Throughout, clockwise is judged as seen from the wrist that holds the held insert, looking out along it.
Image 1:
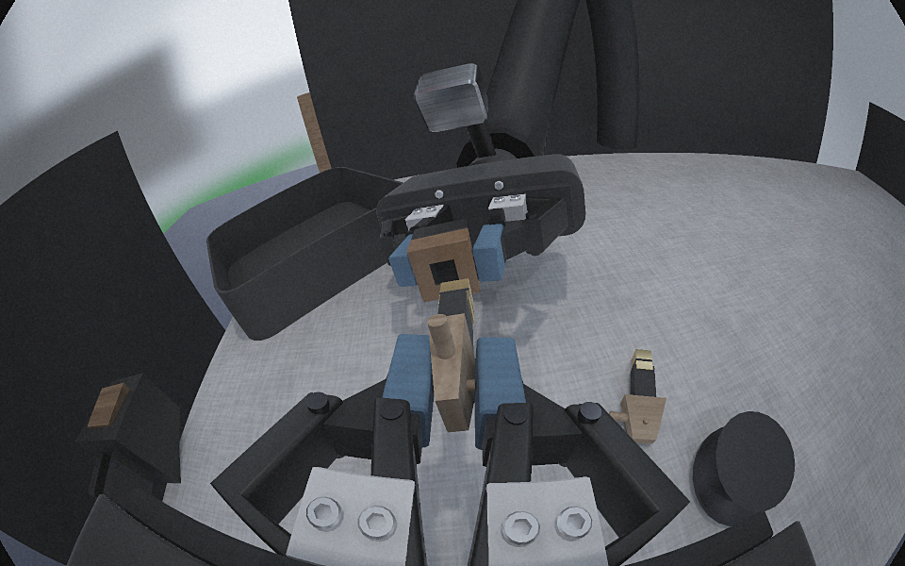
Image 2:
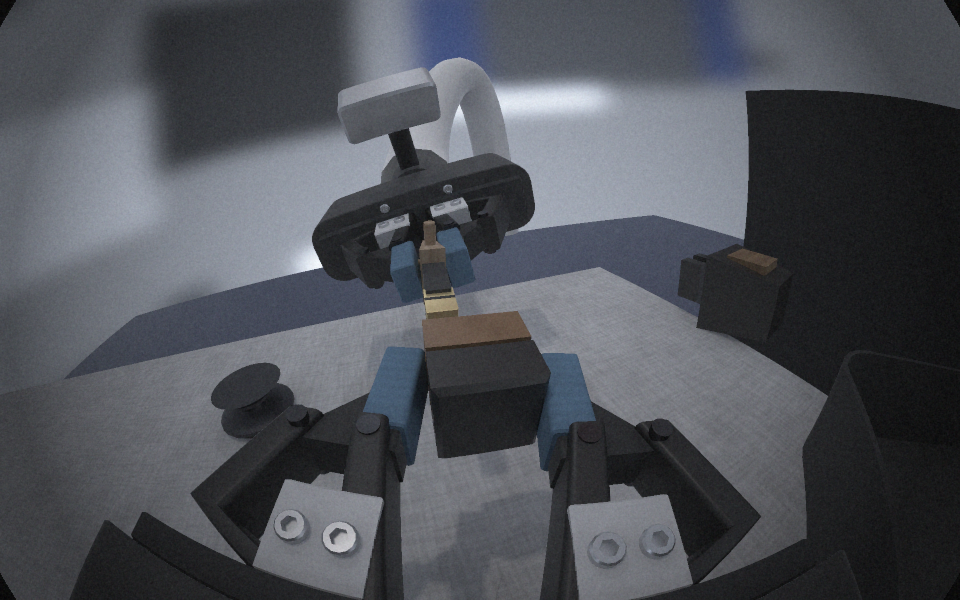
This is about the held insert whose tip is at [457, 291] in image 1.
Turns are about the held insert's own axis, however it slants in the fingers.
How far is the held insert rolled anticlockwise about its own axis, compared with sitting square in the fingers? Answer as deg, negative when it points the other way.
13
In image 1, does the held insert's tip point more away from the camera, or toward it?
Away
